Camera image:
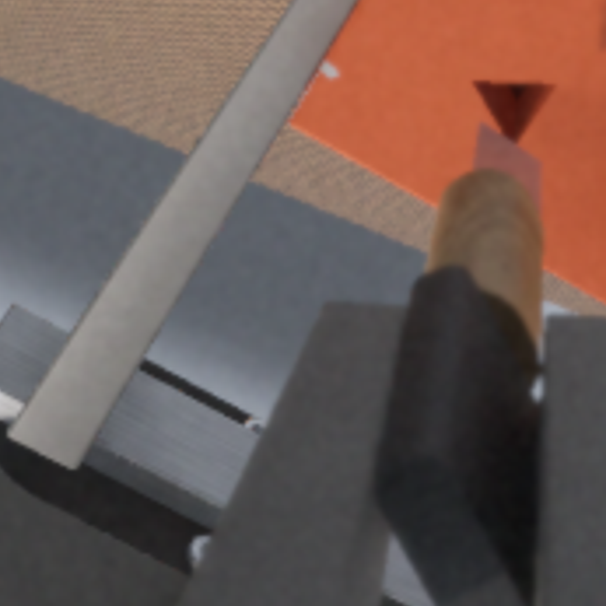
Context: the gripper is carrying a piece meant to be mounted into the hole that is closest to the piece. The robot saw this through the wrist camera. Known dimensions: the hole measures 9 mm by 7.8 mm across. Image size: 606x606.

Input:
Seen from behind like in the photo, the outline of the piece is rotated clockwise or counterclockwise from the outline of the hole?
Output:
clockwise

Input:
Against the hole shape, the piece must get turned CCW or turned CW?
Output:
CCW

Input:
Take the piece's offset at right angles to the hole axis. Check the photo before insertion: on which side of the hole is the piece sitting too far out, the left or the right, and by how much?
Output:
The left, 1.0 mm

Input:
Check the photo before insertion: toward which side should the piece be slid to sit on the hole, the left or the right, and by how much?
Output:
The right, 1.0 mm
